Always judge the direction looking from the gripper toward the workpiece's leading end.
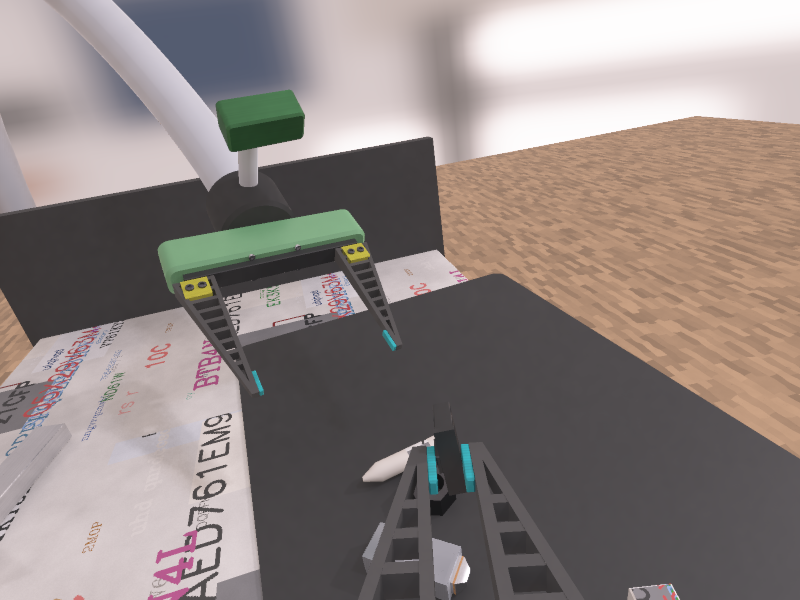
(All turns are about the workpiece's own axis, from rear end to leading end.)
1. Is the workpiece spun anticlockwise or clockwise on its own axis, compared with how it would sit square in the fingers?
Anticlockwise

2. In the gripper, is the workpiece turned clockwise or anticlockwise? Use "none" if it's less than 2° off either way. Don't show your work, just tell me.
Anticlockwise

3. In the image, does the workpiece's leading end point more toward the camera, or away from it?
Away
